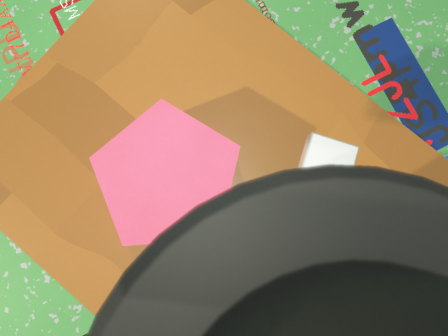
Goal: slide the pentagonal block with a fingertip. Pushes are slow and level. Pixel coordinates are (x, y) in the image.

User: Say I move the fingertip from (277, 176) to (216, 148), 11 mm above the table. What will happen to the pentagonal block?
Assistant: It slides, and turns counterclockwise by about 15° (seen from above).
